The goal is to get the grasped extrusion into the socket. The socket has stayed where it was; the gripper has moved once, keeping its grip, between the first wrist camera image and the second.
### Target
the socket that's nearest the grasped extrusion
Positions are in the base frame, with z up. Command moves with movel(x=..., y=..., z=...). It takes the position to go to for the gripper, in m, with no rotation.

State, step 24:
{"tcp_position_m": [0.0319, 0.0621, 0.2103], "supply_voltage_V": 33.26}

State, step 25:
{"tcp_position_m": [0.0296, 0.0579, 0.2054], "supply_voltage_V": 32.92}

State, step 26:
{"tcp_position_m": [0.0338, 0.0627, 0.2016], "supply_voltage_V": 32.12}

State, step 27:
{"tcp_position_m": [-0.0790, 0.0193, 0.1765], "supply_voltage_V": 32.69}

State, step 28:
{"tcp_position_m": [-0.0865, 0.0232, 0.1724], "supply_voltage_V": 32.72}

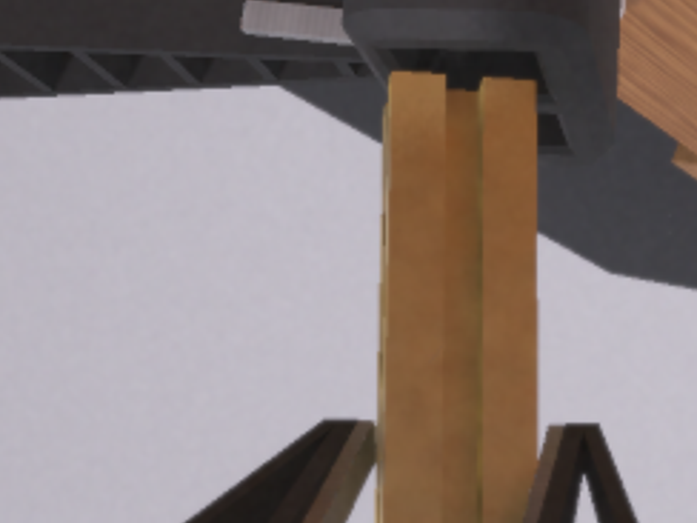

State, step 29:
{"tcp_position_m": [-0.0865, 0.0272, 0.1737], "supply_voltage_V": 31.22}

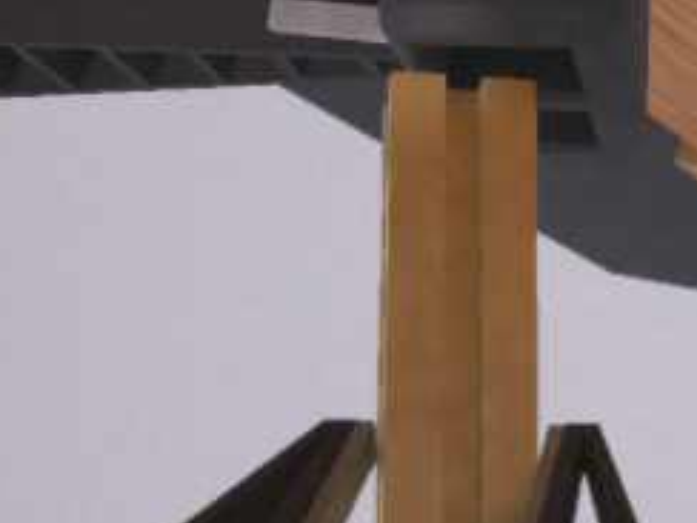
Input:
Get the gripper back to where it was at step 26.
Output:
movel(x=0.0338, y=0.0627, z=0.2016)

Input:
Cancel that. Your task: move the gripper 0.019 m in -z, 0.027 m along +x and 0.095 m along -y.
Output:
movel(x=-0.0595, y=-0.0678, z=0.1547)
